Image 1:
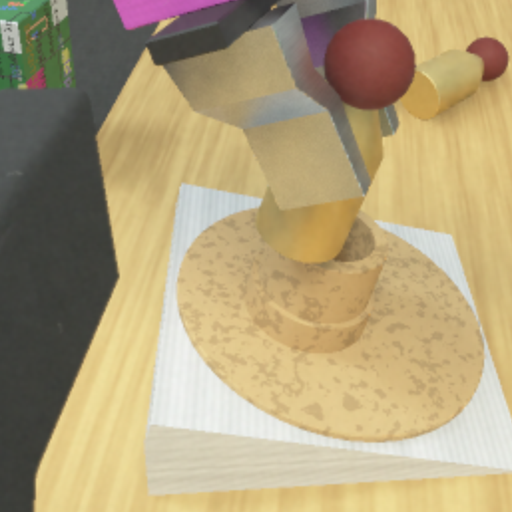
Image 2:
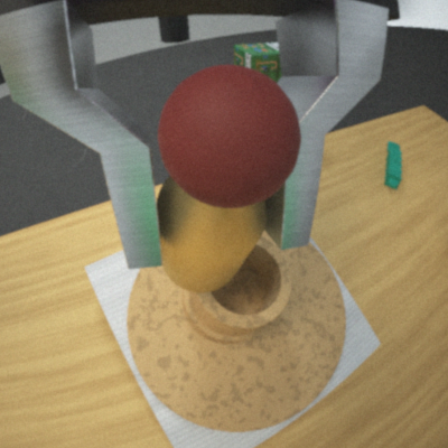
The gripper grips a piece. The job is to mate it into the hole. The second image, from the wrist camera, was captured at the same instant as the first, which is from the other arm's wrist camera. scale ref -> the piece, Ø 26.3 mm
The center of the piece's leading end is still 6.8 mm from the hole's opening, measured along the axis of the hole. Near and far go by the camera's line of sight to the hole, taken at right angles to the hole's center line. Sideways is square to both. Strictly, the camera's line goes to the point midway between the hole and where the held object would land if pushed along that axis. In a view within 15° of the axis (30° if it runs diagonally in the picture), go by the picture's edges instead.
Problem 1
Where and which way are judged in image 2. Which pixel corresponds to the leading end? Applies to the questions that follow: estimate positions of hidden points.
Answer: (200, 254)
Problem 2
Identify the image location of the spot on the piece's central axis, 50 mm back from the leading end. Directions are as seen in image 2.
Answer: (222, 165)
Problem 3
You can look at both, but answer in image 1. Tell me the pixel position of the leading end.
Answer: (299, 230)
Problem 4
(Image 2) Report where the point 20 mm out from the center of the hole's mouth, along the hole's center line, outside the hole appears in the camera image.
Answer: (262, 255)
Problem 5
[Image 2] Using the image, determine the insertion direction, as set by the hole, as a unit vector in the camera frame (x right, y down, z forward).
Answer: [0.02, 0.53, 0.85]
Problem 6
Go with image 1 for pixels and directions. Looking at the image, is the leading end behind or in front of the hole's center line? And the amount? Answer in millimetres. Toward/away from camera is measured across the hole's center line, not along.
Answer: in front, 15.1 mm
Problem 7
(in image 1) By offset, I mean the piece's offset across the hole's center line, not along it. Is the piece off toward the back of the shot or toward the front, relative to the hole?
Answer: Toward the front
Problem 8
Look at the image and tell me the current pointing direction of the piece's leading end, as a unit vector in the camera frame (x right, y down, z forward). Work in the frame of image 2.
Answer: [0.06, 0.48, 0.88]
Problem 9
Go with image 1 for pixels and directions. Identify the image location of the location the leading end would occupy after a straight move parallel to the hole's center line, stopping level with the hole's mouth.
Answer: (292, 249)
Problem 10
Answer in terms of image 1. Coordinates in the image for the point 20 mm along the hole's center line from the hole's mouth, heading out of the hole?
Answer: (352, 178)
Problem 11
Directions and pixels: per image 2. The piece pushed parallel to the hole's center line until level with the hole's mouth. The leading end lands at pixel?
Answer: (197, 261)
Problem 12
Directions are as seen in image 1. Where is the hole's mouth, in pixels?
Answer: (332, 231)
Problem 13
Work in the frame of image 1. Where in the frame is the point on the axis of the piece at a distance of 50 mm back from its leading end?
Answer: (358, 90)
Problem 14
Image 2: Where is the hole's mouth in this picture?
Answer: (245, 277)
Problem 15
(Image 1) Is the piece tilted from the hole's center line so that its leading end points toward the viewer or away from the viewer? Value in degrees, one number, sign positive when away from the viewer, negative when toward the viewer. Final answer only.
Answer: 3
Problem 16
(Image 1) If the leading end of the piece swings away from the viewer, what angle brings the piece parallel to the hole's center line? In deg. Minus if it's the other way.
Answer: -3
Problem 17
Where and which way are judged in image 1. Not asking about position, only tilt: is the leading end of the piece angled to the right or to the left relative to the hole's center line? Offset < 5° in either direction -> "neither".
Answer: neither
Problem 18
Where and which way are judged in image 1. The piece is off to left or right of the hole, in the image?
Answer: Left
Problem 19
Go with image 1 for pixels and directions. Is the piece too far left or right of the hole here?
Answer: left
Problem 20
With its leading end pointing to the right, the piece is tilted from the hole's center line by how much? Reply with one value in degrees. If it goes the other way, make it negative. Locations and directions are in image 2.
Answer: 0
